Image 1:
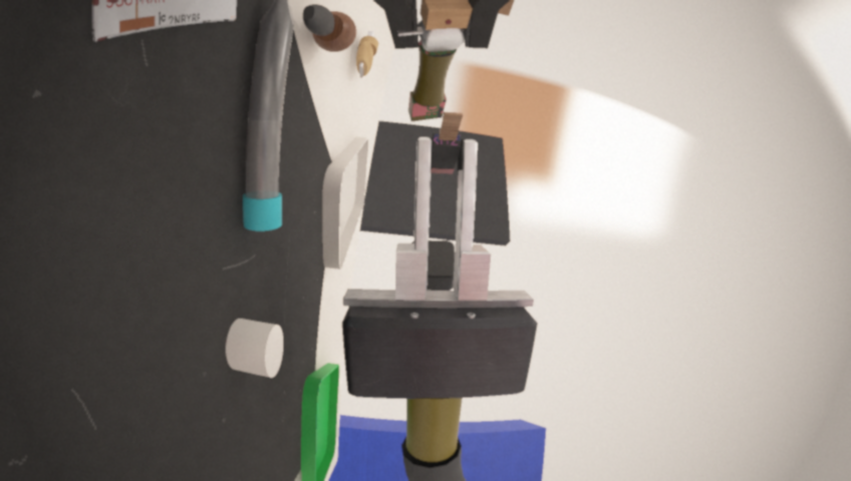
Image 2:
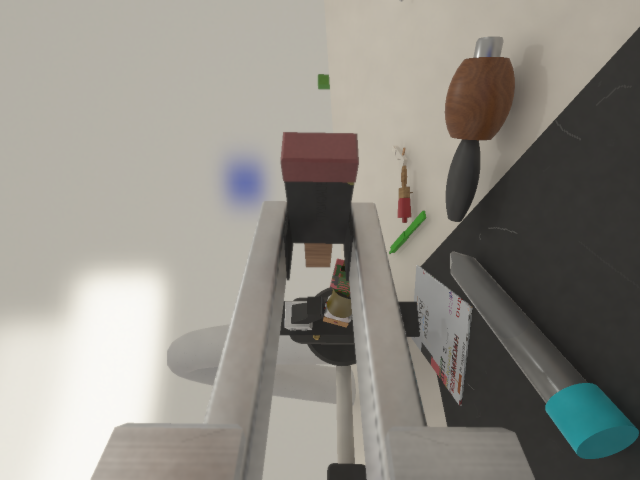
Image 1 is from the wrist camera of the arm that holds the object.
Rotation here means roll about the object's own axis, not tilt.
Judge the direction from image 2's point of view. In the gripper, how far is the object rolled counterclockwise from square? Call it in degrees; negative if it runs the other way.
-13

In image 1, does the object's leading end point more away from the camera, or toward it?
Away
